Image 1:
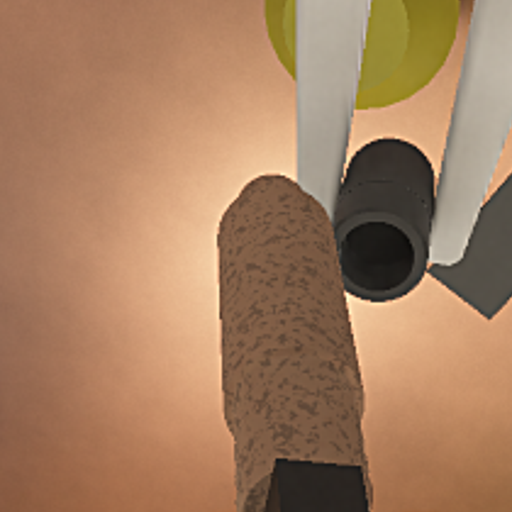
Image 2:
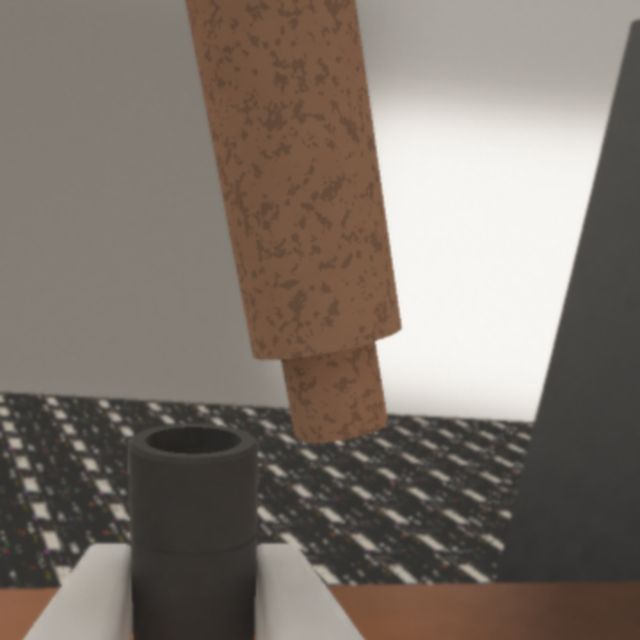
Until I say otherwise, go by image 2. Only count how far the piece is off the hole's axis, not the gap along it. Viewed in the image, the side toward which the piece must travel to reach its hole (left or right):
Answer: Left

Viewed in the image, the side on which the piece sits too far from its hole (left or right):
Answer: Right

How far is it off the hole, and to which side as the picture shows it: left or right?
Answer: 12.6 mm to the right

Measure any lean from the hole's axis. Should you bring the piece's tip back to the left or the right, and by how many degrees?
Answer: The left, 12°

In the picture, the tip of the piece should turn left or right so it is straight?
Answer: left

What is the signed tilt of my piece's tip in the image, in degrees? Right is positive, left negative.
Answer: 12°

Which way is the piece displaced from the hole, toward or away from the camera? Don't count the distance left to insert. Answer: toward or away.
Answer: toward

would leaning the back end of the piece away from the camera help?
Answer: no
